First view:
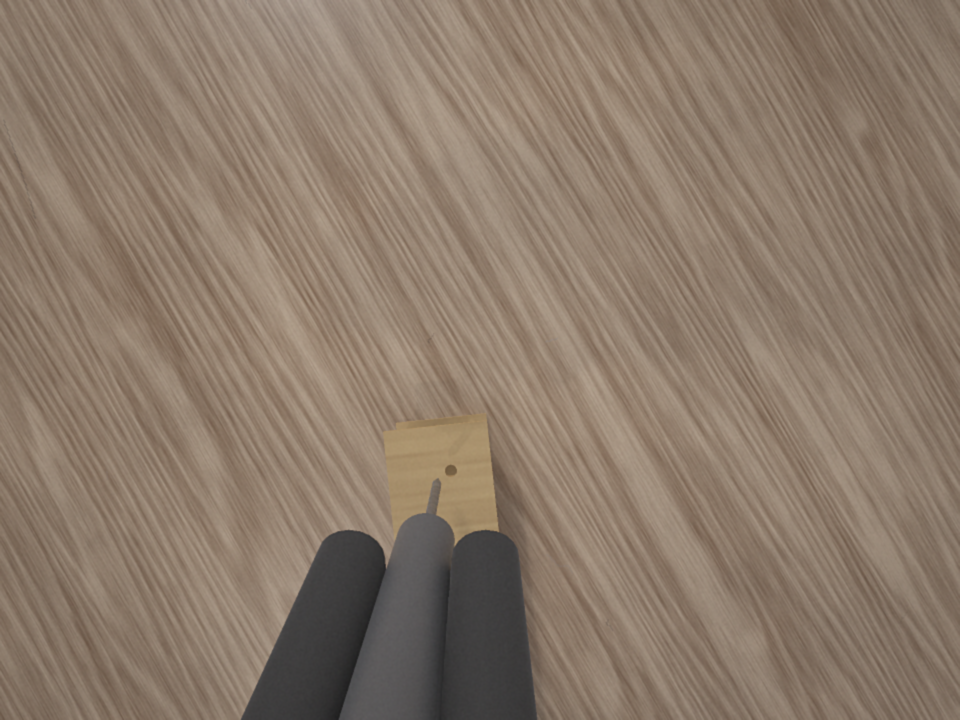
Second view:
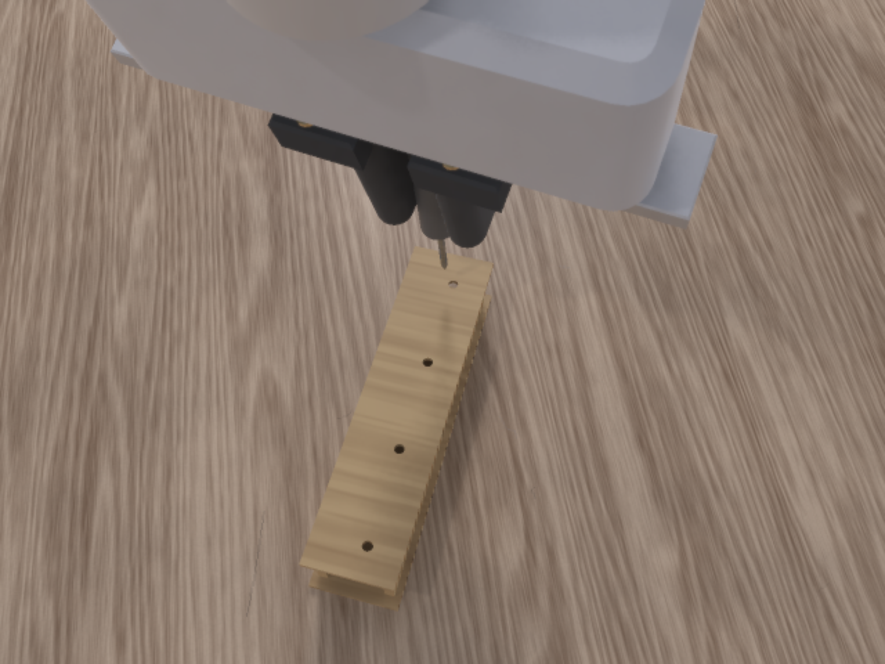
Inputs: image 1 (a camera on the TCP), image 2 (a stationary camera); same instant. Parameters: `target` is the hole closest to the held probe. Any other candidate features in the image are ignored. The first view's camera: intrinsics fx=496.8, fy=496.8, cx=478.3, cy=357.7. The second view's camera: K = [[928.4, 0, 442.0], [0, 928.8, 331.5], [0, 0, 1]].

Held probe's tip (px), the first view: (437, 478)
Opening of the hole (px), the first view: (450, 470)
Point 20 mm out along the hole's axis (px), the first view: (445, 489)
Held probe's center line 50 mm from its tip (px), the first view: (411, 611)
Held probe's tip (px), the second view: (444, 269)
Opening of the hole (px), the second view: (453, 284)
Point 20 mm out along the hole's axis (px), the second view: (453, 247)
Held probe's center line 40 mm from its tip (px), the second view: (436, 205)
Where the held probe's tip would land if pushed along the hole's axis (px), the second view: (445, 282)
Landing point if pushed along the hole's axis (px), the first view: (440, 471)
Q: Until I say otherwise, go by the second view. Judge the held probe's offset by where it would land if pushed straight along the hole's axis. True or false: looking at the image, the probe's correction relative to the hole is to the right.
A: True
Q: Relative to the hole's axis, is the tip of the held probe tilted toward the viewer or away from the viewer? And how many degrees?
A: Away, 9°
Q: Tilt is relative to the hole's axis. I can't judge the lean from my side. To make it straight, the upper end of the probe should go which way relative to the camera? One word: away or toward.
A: away
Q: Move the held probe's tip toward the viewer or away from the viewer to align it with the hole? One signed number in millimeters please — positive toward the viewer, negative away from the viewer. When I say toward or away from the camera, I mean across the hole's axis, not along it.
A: 0.7
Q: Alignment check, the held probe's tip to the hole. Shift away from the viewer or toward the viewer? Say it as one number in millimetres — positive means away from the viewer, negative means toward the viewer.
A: -0.7
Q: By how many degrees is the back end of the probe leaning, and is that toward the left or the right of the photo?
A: 3°, toward the left.
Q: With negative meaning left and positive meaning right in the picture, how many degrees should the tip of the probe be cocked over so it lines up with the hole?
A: -3°
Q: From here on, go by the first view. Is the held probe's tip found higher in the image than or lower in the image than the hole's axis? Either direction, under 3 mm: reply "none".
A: none
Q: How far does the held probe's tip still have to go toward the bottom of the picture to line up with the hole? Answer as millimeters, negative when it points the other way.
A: -0.3
